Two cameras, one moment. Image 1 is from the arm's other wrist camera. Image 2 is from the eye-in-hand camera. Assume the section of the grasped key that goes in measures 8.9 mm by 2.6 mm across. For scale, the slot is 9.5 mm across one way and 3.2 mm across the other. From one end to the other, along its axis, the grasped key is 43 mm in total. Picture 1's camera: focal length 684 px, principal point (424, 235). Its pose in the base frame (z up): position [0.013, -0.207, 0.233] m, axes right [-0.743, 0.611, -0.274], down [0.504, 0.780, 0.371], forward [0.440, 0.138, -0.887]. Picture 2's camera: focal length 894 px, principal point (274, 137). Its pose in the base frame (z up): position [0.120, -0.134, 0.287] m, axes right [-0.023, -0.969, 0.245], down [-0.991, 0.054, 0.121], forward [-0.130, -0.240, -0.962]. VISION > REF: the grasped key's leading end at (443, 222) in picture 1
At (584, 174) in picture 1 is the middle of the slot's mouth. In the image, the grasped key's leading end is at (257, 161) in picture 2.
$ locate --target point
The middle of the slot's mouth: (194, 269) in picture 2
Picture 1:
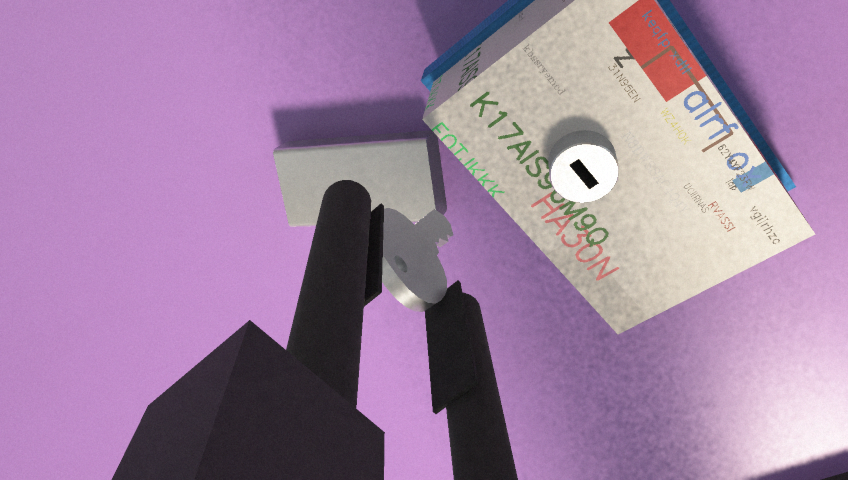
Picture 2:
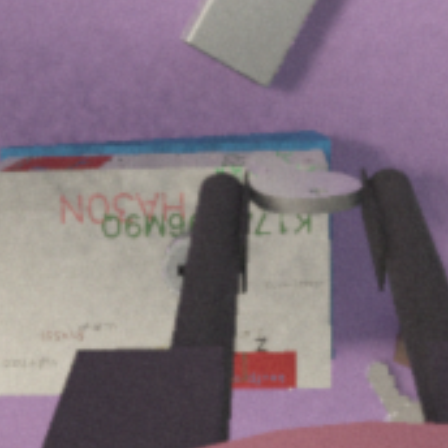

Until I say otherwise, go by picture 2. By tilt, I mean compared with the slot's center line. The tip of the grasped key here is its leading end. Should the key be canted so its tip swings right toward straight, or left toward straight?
Right
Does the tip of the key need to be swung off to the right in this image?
Yes.
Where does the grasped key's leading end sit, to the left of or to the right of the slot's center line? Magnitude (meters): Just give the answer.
0.0173 m right
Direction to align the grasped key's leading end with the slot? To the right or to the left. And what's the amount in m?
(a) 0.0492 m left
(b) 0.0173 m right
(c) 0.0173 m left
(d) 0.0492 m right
c
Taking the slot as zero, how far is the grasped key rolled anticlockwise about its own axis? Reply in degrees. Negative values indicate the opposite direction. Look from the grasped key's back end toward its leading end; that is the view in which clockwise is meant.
0
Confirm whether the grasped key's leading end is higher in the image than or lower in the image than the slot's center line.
Higher
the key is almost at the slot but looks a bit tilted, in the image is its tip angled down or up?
its tip is angled up.
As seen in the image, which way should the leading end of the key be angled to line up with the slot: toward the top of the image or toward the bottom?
bottom
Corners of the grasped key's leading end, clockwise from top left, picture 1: (436, 221), (444, 216), (450, 224), (443, 229)
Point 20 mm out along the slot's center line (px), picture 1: (590, 213)
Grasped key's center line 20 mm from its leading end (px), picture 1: (421, 243)
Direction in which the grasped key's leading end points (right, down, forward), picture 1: [0.29, -0.26, 0.92]
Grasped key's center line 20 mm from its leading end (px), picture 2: (285, 179)
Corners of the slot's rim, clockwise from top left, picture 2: (176, 264), (211, 263), (212, 275), (176, 275)
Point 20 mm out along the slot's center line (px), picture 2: (187, 292)
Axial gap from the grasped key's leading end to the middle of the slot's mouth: 0.0165 m
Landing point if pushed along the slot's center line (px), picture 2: (258, 151)
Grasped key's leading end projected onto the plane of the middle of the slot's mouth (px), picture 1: (449, 191)
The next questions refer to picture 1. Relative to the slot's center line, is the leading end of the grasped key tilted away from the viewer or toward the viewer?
Away
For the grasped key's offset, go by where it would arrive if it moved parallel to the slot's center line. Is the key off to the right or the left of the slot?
It's off to the left.
